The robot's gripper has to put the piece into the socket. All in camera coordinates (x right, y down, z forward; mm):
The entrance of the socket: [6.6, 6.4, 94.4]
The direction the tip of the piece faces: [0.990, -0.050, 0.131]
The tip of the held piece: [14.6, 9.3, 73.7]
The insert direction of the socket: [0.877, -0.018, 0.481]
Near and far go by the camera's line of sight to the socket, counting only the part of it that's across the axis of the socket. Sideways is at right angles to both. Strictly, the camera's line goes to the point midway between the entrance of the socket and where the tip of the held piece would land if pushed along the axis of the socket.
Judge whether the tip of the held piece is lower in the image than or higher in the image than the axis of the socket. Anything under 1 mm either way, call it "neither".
lower

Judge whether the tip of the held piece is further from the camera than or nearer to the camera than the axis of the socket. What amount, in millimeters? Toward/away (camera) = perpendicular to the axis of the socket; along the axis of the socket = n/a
nearer, 21.5 mm

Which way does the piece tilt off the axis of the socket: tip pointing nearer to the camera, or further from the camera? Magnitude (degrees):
nearer, 21.2°
